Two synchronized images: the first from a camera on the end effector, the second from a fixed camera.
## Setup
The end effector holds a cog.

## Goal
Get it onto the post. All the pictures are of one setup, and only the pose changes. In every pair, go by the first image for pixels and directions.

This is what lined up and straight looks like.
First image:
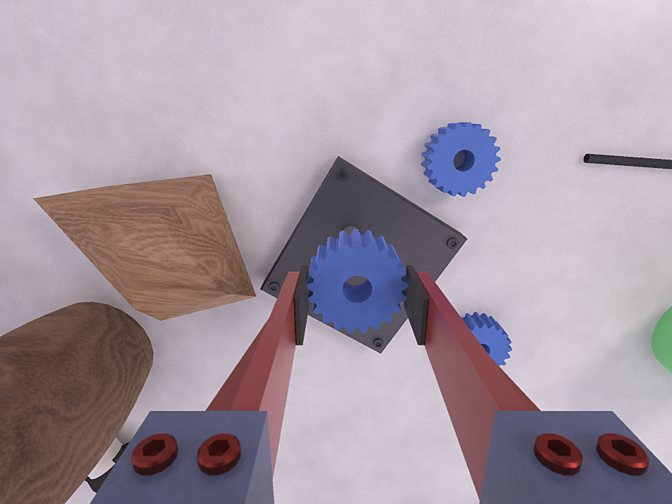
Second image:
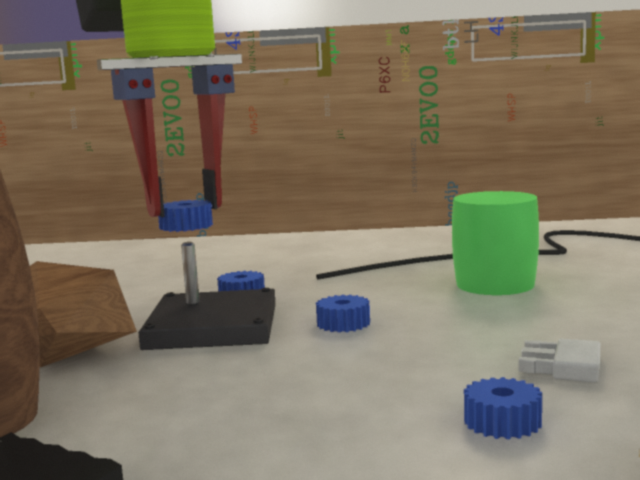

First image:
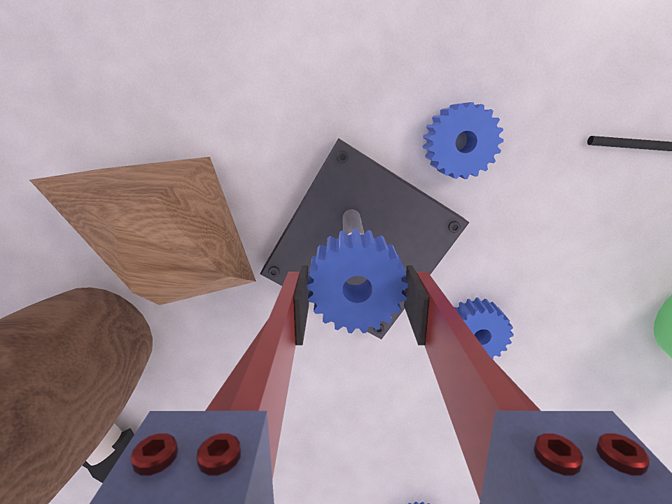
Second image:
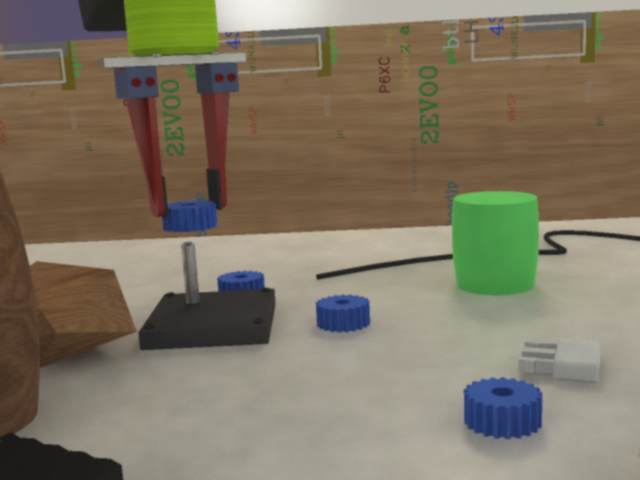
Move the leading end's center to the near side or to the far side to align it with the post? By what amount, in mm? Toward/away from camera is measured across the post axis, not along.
7.2 mm to the near side
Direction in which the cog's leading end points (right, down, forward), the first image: [0.00, -0.34, 0.94]
